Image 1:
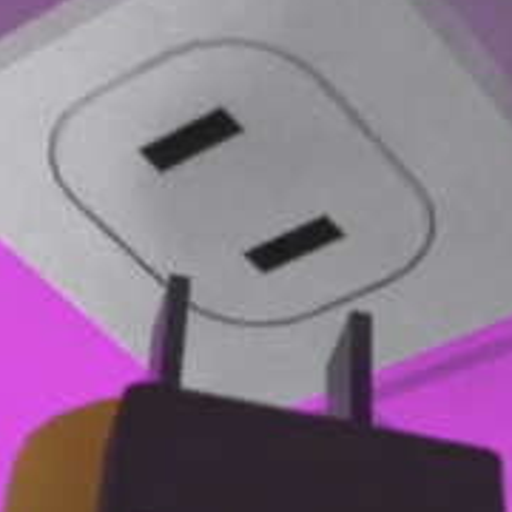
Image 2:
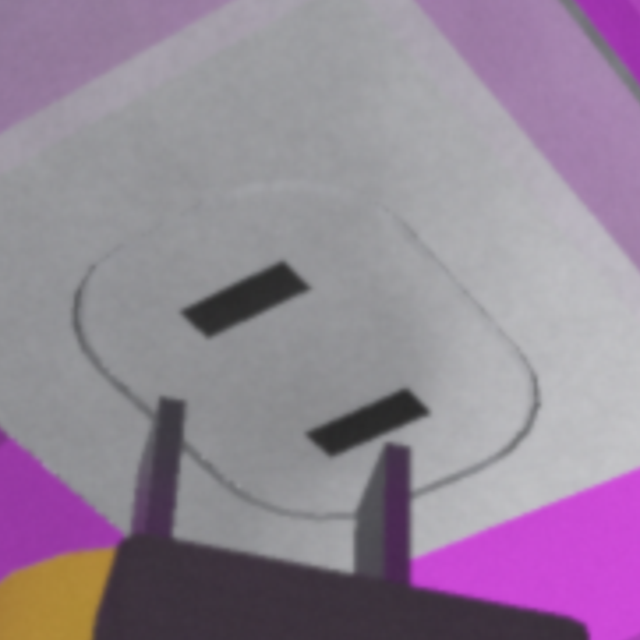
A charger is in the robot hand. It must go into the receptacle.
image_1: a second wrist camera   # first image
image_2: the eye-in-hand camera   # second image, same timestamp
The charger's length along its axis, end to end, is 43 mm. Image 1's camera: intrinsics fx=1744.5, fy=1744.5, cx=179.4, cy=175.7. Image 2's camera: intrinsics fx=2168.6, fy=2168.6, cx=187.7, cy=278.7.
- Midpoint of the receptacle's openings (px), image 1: (243, 193)
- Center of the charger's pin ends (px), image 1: (260, 318)
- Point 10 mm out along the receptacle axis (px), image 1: (236, 296)
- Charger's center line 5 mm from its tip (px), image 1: (257, 374)
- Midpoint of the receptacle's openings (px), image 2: (307, 363)
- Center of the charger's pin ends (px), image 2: (273, 452)
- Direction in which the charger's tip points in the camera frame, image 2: [0.07, -0.69, 0.72]
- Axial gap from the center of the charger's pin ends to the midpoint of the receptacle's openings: 10 mm
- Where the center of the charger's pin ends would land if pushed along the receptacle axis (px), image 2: (280, 331)
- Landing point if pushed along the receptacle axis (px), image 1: (265, 220)
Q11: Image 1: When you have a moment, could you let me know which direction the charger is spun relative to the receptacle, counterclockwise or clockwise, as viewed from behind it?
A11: Counterclockwise
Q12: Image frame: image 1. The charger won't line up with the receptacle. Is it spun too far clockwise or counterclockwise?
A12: It's spun 40° too far counterclockwise.
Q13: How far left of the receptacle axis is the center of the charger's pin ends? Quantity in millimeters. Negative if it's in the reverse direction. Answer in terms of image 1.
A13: -2
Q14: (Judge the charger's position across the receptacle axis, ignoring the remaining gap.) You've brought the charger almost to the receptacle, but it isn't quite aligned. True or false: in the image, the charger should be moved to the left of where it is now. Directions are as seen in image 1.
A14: True
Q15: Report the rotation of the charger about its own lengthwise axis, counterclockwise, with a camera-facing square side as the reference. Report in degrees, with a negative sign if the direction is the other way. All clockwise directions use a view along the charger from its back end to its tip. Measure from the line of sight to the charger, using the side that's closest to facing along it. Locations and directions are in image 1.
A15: -12
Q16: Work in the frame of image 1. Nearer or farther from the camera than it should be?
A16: farther
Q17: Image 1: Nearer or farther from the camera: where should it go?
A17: nearer
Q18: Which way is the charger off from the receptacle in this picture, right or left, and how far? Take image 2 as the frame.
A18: Left, 2 mm
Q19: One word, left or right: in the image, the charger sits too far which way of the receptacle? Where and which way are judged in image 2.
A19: left
